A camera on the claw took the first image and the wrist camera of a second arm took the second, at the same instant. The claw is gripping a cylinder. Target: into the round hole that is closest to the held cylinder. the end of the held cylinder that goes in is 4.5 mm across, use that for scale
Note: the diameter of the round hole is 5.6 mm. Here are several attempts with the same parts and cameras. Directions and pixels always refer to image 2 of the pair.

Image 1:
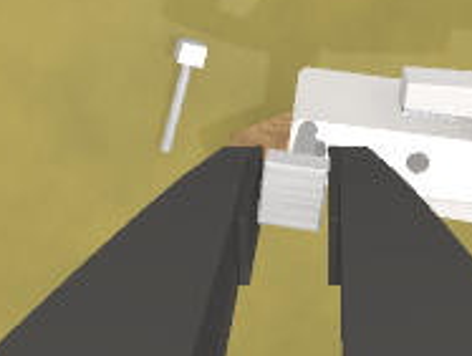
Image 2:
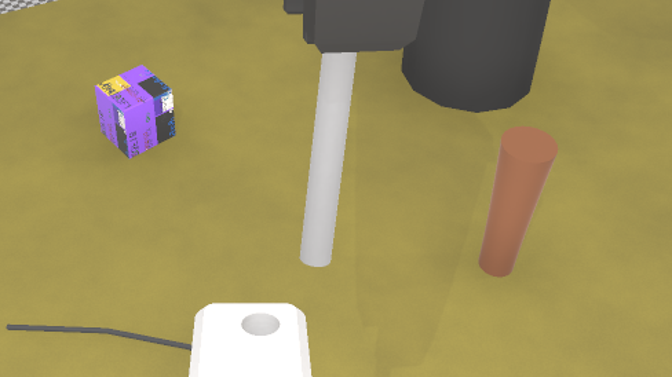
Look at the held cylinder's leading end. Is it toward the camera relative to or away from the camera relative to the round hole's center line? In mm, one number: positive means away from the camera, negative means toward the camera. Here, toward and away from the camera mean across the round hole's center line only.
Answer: 3

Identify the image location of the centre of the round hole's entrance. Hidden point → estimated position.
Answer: (260, 324)

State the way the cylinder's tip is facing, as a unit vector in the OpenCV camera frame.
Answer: [-0.08, 0.94, 0.33]

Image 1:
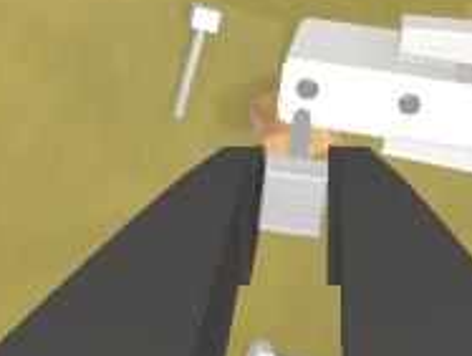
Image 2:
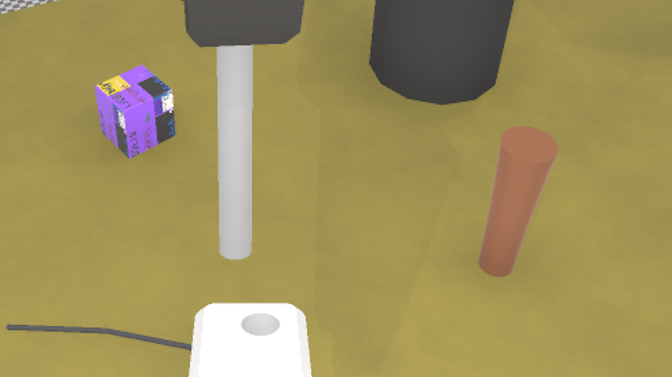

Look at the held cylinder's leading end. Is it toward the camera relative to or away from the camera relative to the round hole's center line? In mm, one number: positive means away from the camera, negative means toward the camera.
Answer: 0

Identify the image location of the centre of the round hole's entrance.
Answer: (260, 324)

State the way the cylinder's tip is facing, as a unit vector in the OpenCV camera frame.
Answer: [0.00, 0.91, 0.41]

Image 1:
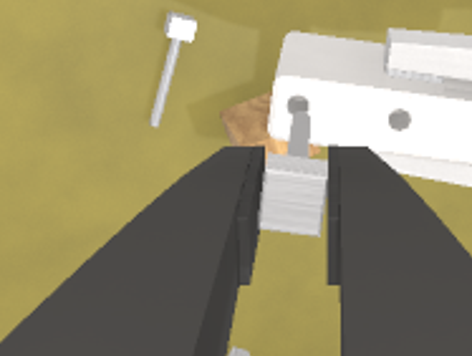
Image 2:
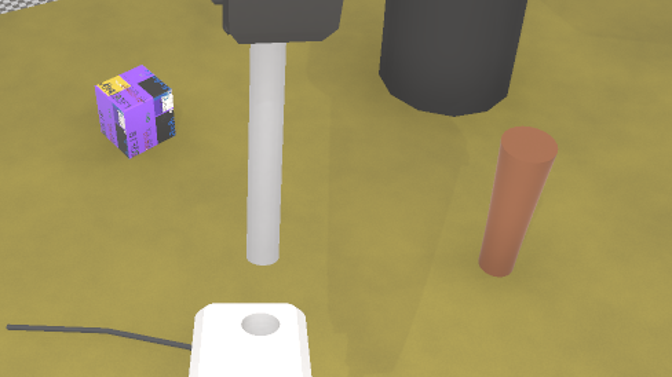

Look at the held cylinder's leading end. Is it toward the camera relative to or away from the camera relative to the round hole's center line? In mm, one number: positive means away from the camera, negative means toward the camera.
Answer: -1

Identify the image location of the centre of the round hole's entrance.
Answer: (260, 324)

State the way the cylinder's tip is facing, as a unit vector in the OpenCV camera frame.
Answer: [-0.02, 0.93, 0.37]

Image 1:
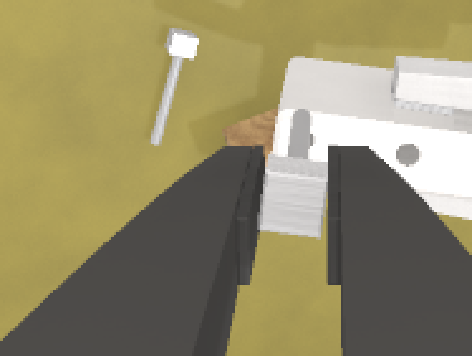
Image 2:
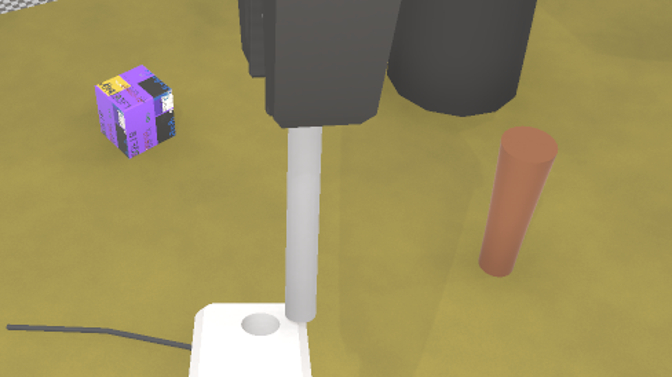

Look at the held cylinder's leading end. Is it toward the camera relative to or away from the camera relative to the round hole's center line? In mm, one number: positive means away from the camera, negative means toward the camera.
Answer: 1

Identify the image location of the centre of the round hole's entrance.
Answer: (260, 324)

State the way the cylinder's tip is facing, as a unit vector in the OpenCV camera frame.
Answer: [0.00, 0.93, 0.37]
